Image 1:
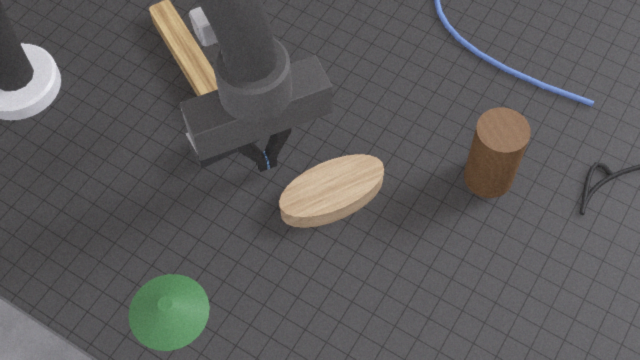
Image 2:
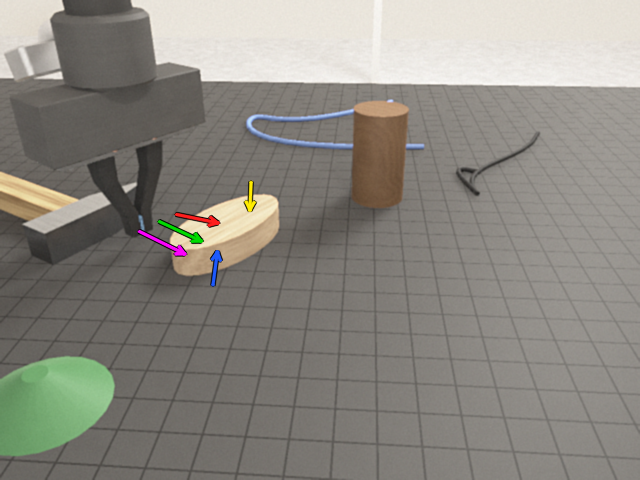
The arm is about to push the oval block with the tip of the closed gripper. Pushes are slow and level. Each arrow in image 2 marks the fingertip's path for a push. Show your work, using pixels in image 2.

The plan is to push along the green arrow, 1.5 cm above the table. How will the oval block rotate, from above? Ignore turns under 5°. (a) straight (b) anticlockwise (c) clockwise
Center of mass: [228, 232]
Path: [159, 221] to [201, 240]
Looking along the push, its line passes 2.8 cm right of the center of mass.
Pushing on the right turns it counterclockwise.
Answer: b
